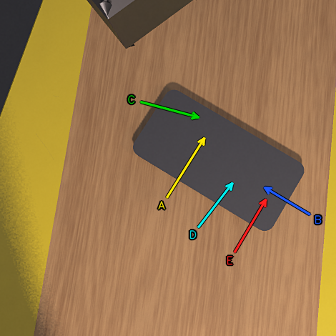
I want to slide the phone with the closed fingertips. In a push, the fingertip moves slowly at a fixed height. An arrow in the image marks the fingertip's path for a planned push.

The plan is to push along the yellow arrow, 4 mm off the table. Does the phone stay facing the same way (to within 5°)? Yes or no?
No
